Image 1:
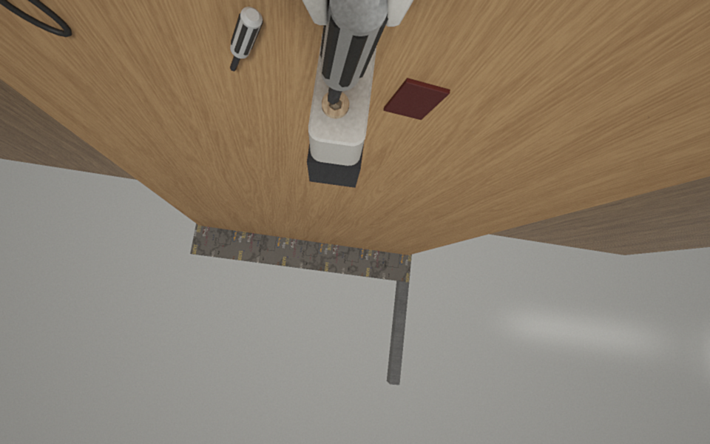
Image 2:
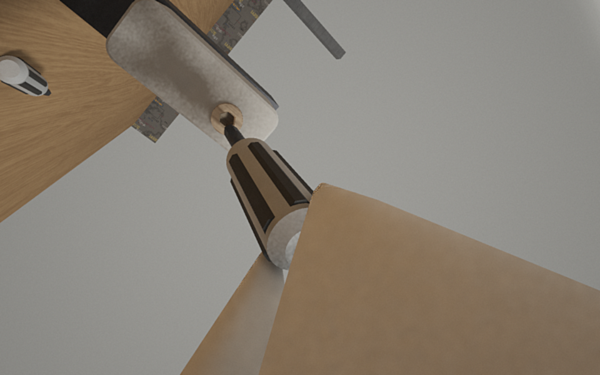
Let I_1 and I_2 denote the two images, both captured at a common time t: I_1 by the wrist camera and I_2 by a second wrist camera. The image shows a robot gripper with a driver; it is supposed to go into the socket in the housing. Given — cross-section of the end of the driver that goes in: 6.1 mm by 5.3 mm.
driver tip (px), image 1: (333, 98)
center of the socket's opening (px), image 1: (335, 103)
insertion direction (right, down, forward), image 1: [-0.07, 0.17, 0.98]
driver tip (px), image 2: (230, 130)
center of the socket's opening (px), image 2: (227, 119)
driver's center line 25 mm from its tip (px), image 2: (243, 150)
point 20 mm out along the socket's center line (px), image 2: (226, 130)
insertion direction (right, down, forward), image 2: [-0.18, -0.40, 0.90]
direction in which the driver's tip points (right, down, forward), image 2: [-0.36, -0.43, 0.83]
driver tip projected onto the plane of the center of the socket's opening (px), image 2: (230, 125)
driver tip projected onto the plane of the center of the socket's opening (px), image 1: (332, 107)
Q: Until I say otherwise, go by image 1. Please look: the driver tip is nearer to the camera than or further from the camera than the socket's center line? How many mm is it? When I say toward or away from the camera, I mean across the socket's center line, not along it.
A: 3 mm nearer
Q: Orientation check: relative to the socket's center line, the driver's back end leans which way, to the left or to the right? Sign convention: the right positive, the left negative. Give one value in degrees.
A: 4
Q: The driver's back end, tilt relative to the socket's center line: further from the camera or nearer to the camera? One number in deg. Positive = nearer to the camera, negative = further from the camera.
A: 10
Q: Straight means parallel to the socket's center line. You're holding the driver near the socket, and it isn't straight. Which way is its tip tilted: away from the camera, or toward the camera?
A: away
